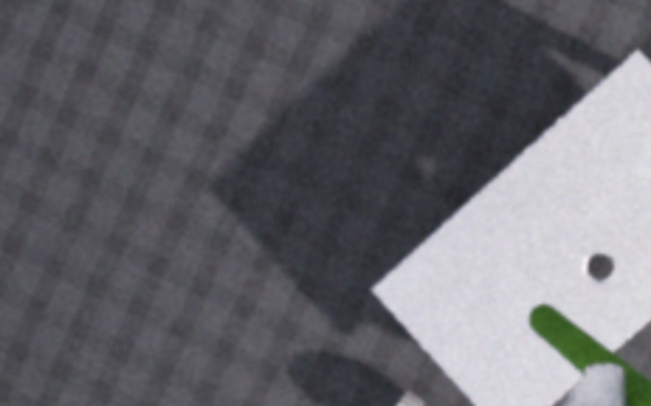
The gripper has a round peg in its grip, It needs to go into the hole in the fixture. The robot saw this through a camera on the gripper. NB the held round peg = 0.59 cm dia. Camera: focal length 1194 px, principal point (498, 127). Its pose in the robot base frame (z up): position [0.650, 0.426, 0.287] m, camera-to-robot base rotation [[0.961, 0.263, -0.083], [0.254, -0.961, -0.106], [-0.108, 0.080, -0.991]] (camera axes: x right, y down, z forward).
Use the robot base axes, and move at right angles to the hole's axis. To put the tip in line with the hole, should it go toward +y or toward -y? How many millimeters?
+y, 3.4 mm

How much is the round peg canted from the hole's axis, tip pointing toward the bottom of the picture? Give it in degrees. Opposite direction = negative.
1.2

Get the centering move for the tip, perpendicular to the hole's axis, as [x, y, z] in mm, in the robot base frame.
[8.8, 3.4, 0.0]

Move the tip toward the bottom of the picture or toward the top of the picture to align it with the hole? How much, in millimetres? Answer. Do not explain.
Up, 1.0 mm

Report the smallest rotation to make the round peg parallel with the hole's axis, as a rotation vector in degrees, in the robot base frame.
[6, -18, 0]

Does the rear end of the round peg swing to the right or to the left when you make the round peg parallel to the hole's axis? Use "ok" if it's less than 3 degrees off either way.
Left

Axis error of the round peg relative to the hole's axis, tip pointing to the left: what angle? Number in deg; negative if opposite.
19.2

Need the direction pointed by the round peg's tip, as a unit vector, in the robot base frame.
[-0.31, -0.10, -0.94]

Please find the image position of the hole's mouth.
(599, 267)

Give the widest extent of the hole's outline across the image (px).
29 px

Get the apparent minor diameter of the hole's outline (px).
28 px

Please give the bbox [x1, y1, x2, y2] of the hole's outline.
[585, 253, 614, 281]

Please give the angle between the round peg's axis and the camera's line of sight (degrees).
19.6 degrees

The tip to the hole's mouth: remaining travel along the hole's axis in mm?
Unclear from nearly end-on: probably 33 to 61 mm. A side view would help.

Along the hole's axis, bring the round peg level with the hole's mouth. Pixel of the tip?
(557, 271)
